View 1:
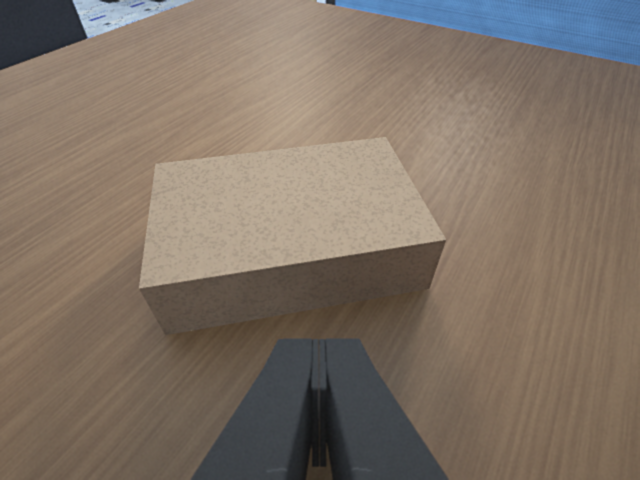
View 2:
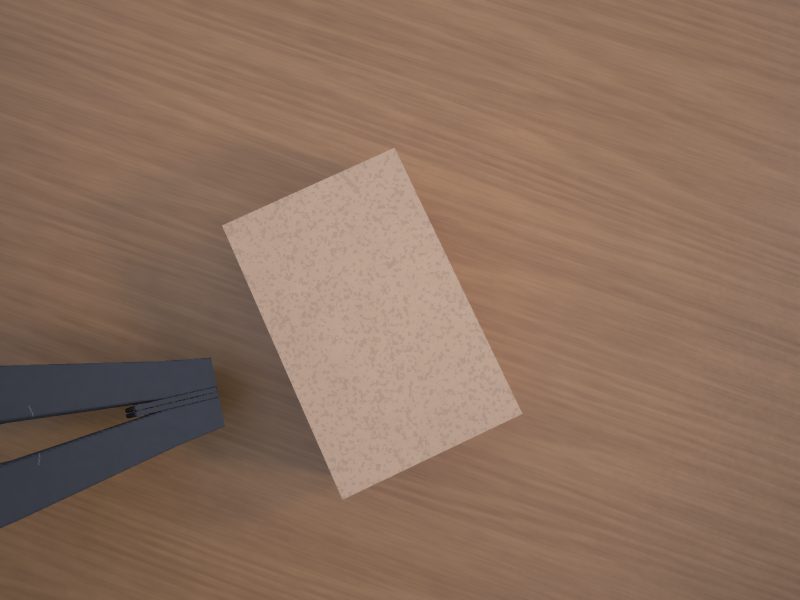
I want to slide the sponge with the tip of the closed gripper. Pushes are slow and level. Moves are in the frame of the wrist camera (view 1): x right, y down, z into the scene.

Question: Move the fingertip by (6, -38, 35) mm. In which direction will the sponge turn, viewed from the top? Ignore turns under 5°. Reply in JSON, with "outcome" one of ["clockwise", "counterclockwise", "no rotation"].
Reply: {"outcome": "counterclockwise"}

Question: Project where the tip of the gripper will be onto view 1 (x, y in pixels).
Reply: (336, 236)

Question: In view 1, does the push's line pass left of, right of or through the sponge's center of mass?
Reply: Right of it
